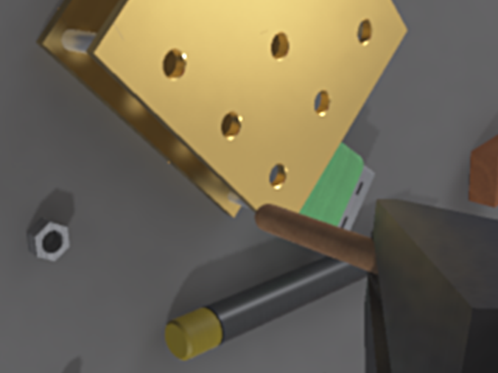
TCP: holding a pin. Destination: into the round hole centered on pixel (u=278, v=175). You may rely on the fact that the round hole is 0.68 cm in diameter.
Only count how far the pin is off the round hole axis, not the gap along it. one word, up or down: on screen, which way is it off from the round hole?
down
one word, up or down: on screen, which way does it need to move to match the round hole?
up
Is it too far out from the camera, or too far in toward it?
Too far in toward the camera, 30.4 mm.
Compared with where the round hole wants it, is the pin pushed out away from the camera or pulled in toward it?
Pulled in
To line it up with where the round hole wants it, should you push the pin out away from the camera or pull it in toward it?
Push out
